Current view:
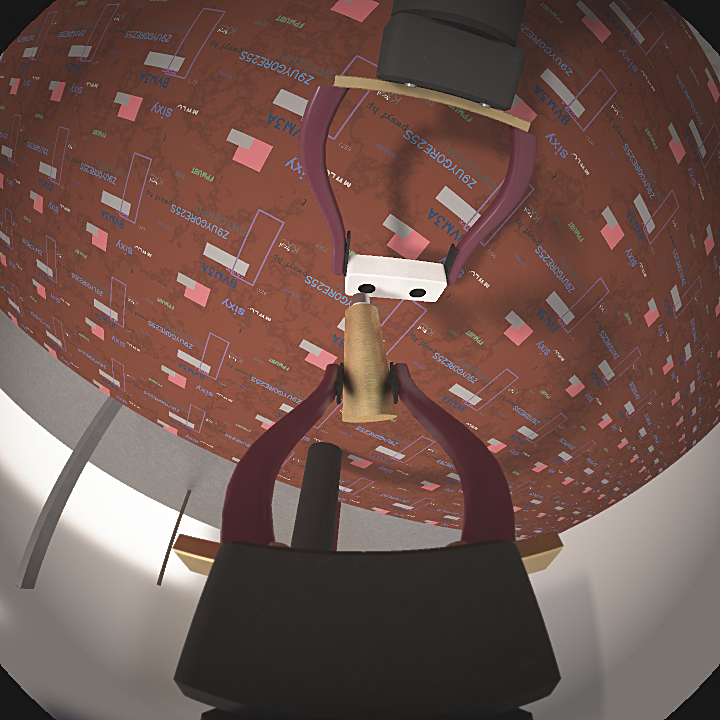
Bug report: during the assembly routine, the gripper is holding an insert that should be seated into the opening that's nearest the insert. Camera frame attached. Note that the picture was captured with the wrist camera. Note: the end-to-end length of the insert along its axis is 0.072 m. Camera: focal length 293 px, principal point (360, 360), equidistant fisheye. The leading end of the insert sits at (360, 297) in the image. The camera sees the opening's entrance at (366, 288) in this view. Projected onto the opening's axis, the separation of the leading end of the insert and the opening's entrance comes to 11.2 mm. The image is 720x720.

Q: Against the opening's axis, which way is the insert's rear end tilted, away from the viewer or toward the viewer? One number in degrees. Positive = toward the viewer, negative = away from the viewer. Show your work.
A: Tip at (360, 297)
50 mm back along its center line: (366, 378)
If it were straight, that would be at (360, 377)
The difference has a component of 0.8 px away from the viewer
At about 0.55 px/mm, that's 0.8 / 0.55 = 1.5 mm
Its rear end leans asin(1.5 / 50) = 2° that way, so its tip points toward the viewer
So: -2

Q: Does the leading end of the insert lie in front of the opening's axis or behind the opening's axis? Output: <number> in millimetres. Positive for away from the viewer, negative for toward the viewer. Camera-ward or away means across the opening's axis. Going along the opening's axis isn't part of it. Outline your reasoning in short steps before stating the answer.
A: Tip at (360, 297), opening at (366, 288)
Gap along the axis ≈ 11.2 mm
Pushed straight in, it lands at (360, 281)
Its miss has a component of 6.9 px toward the viewer
Scale that way ≈ 0.91 px/mm
Offset = 6.9 / 0.91 = 7.6 mm
So: -7.6

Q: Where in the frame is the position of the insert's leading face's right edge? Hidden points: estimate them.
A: (368, 296)

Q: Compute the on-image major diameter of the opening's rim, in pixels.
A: 18

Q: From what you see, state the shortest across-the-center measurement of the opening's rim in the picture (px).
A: 10

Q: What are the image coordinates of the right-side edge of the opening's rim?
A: (375, 288)

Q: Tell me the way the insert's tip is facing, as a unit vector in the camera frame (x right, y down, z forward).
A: [-0.07, -0.94, 0.32]

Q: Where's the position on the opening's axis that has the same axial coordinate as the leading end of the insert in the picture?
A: (367, 303)
